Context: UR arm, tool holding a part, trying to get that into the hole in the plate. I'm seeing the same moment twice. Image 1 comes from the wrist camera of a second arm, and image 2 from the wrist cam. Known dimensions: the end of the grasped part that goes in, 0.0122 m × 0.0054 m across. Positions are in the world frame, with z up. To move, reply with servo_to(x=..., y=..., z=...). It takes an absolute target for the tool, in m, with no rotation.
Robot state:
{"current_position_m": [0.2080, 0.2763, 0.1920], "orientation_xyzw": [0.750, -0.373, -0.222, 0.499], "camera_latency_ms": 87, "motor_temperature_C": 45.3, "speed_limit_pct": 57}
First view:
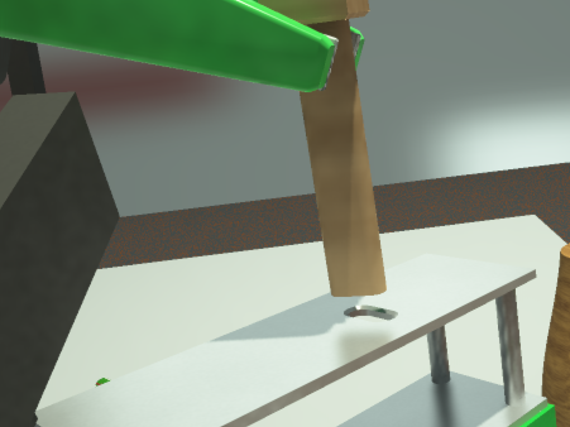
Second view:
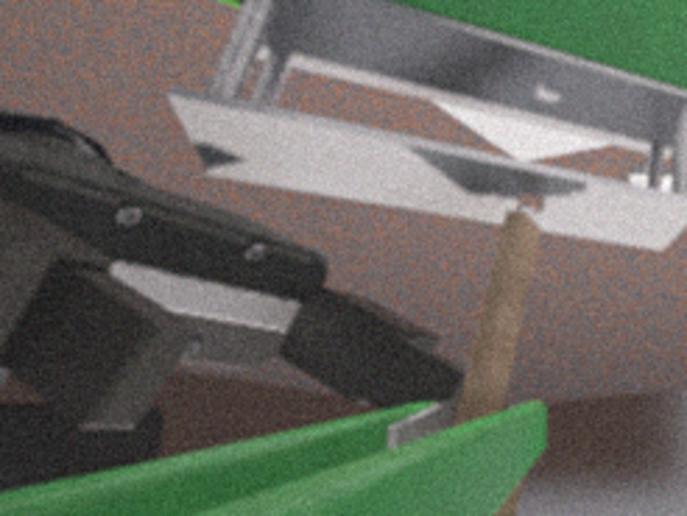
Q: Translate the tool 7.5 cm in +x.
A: servo_to(x=0.2830, y=0.2763, z=0.1920)

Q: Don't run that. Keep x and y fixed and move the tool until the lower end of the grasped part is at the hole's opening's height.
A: servo_to(x=0.2080, y=0.2763, z=0.1870)
